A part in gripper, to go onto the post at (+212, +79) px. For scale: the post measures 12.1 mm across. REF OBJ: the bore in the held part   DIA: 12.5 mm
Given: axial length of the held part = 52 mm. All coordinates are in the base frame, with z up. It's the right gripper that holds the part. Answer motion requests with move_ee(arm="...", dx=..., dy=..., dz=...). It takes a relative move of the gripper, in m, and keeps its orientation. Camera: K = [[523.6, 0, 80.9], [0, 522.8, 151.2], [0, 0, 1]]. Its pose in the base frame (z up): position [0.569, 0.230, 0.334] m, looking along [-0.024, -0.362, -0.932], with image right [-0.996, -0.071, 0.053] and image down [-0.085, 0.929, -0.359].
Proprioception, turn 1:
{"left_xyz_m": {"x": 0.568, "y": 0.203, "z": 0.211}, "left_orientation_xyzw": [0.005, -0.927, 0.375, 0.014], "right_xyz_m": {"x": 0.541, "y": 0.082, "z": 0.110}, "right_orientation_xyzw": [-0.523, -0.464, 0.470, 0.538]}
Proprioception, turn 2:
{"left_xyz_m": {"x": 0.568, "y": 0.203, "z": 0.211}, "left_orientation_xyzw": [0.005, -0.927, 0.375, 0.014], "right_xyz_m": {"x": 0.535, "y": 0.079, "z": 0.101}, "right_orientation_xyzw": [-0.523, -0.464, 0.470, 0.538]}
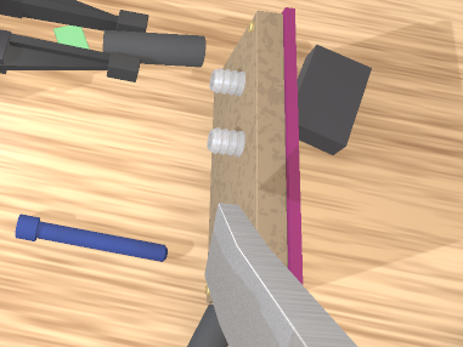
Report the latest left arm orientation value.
[0.005, -0.927, 0.375, 0.014]

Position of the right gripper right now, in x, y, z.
{"x": 0.535, "y": 0.079, "z": 0.101}
